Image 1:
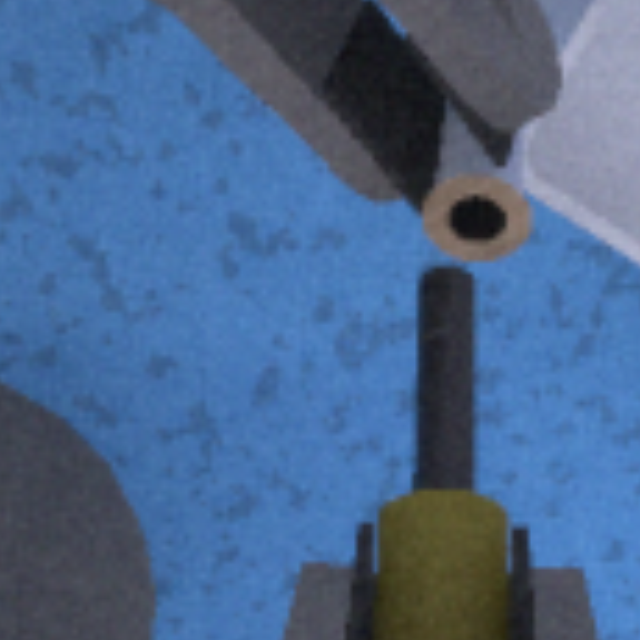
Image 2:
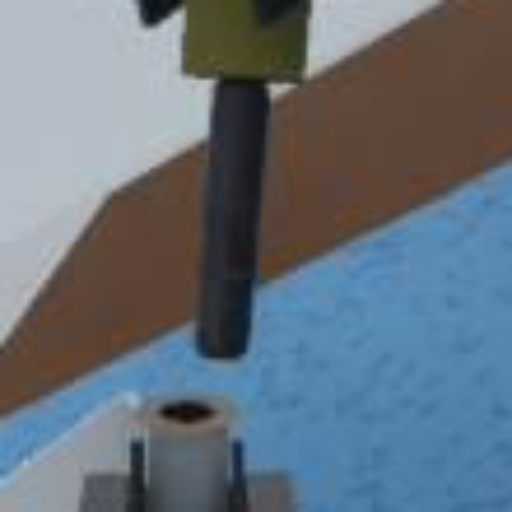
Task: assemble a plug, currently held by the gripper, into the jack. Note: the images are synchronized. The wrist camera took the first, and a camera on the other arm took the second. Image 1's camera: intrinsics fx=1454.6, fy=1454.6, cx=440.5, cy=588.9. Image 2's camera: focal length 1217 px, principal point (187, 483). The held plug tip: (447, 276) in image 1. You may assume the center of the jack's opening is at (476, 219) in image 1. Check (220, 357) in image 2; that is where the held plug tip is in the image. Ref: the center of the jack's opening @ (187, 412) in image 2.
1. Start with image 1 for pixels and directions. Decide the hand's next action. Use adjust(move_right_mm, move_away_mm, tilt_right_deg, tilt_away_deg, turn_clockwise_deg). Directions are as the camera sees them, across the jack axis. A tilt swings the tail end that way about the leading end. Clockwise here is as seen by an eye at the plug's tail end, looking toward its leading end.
adjust(2.6, -2.8, -4, -11, 0)
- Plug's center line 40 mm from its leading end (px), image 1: (441, 611)
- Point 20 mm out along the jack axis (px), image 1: (465, 349)
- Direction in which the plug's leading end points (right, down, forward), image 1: [0.02, -0.91, 0.42]
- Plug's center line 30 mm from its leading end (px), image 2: (242, 78)
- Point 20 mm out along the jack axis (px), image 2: (187, 240)
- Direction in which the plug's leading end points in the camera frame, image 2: [-0.07, 0.96, 0.26]
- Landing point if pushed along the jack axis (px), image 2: (219, 411)
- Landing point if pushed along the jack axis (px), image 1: (452, 236)
